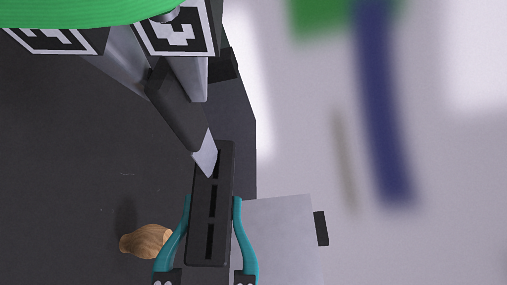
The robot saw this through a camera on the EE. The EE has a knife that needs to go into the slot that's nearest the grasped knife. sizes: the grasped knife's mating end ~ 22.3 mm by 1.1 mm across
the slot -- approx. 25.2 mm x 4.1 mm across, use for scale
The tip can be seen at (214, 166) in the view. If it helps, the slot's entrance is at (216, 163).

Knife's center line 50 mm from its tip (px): (203, 146)
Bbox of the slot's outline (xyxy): [212, 149, 219, 178]
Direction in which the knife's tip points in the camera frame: [-0.01, 0.34, 0.94]
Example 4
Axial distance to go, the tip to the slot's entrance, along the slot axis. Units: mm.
Can't tell exactly when looking along the axis: probably 0 to 18 mm. A look from the side would settle it.
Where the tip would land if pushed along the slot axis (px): (215, 169)
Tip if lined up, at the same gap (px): (215, 160)
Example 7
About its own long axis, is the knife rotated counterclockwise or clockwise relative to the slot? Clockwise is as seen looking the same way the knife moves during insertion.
Clockwise
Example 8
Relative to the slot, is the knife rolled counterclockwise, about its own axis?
No
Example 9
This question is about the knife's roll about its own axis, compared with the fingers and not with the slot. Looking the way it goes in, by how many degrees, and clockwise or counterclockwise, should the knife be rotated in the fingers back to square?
It should be rotated 15° counterclockwise back to square.
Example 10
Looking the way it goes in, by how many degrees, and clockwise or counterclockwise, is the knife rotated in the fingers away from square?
It's rotated 15° clockwise away from square.
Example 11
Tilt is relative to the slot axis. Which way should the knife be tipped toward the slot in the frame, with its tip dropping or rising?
rising
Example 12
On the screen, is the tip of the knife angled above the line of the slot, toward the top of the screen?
No
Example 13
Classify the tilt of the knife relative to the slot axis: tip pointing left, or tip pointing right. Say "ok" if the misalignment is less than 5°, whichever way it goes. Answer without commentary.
ok
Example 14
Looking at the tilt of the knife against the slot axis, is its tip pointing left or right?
Right
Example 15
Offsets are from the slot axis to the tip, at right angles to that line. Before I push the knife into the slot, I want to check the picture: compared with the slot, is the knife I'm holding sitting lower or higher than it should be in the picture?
lower
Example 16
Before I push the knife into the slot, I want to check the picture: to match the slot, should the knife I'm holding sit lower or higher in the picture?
higher
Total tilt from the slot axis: 4°
